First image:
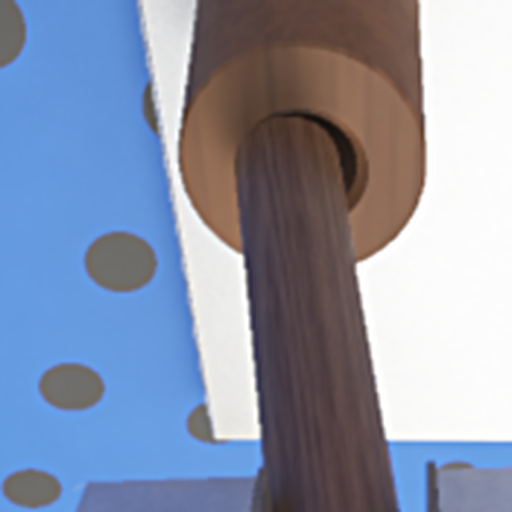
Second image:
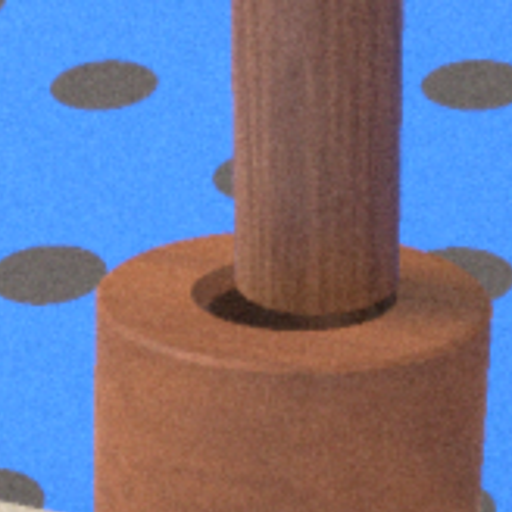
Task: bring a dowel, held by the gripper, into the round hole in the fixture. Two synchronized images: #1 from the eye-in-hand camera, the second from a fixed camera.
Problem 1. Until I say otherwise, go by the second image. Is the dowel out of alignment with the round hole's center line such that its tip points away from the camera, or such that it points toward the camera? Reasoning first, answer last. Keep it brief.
Tip at x=316, y=277
10 mm back along its center line: x=316, y=137
If it were straight, that would be at x=322, y=131
The difference has a component of 5.2 px toward the camera
At about 4.71 px/mm, that's 5.2 / 4.71 = 1.1 mm
Its tail end leans asin(1.1 / 10) = 6° that way, so its tip points away from the camera
So: away
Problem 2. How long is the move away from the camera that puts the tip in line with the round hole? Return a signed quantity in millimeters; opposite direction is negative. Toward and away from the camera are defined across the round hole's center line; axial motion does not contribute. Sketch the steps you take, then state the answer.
The second image: tip at x=316, y=277, round hole at x=293, y=294
The first image: tip at x=286, y=167, round hole at x=303, y=171
Let g be the gap along the axis, d the offset away from the second image's camera, and s the offset to the right in the second image
s ≈ 1.5 mm
In the second image it looks 1.2 mm out along the axis: 0.94 g + 0.35 d = 1.2
In the first image it looks -1.8 mm across the axis (right is positive): -0.9 d - 0.43 s = -1.8
Solving: g = 0.8 mm, d = 1.3 mm
So: -1.3
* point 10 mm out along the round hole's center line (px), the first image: x=301, y=233
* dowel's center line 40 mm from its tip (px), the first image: x=325, y=453
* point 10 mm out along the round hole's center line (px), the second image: x=298, y=148
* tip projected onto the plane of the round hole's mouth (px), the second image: x=316, y=288
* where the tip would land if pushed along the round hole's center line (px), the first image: x=287, y=162
